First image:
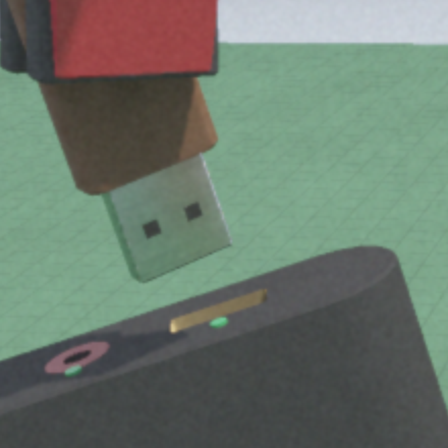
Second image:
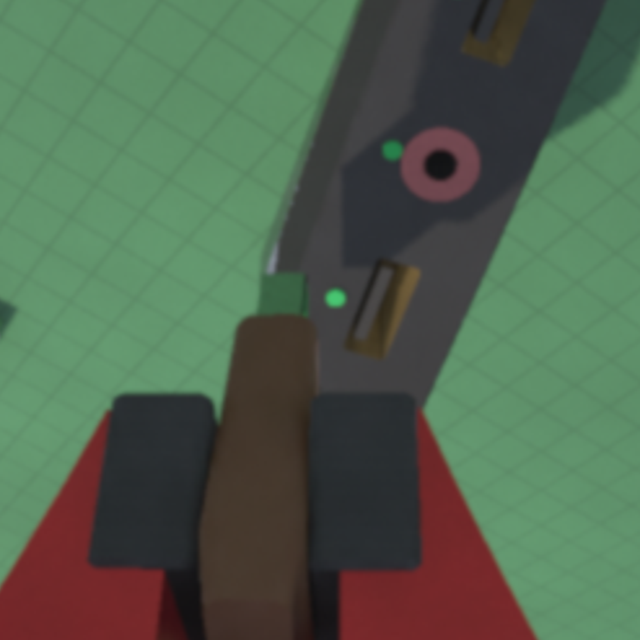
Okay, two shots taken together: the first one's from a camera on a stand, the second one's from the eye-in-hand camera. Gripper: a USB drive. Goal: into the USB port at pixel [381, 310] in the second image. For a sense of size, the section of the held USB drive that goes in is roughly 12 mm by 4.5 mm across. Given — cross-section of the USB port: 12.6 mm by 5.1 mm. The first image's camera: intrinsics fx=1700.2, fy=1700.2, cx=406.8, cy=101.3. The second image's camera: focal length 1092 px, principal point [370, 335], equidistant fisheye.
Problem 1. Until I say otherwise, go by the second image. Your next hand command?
Turn the USB drive 19° clockwise, as seen from its tail end. Shift the USB drive 10 mm to the right and 4 mm away from the viewer. Then guide it straight in.
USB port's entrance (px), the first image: [219, 310]
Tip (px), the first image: [182, 261]
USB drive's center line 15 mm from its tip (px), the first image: [140, 144]
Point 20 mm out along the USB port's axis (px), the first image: [167, 164]
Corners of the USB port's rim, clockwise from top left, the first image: [171, 319], [266, 288], [267, 300], [170, 332]
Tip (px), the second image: [286, 324]
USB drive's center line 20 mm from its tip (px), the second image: [274, 441]
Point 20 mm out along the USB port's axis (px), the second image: [384, 412]
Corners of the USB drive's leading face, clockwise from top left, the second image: [262, 272], [307, 272], [310, 373], [267, 373]
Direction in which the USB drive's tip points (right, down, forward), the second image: [-0.01, -0.52, 0.86]
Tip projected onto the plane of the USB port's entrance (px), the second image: [292, 275]
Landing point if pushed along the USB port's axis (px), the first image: [211, 341]
